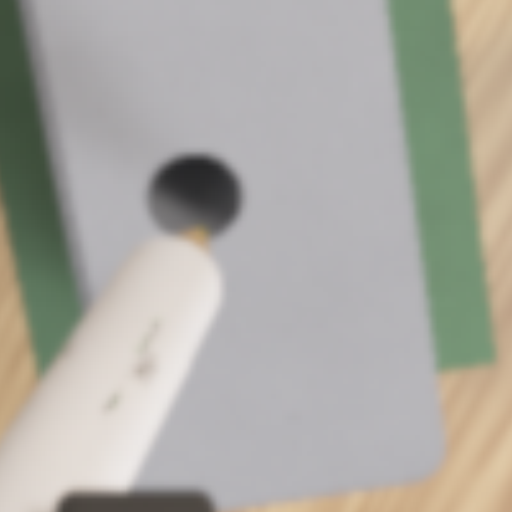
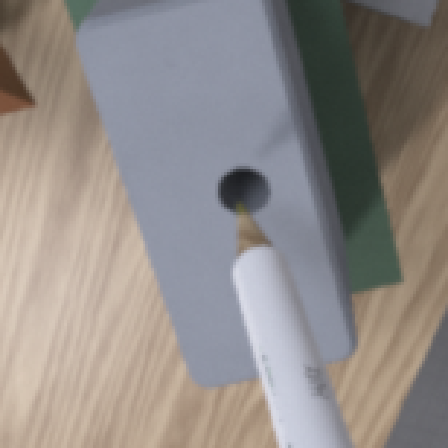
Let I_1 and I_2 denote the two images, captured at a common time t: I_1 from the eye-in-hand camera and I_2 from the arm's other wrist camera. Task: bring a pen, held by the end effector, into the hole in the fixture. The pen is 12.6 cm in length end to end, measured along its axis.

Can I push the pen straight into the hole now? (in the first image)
No. Tilt the pen's tail end 10° right and 10° to the far side, pivoting on its leading end. Shift the pen 1 mm to the near side. Then slide it straight in.
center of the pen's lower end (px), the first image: (201, 231)
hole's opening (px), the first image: (194, 198)
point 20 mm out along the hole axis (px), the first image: (202, 266)
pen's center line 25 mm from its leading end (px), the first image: (166, 290)
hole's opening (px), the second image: (243, 191)
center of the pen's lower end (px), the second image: (240, 204)
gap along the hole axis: 8 mm
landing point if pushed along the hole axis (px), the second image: (241, 188)
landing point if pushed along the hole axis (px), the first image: (198, 203)
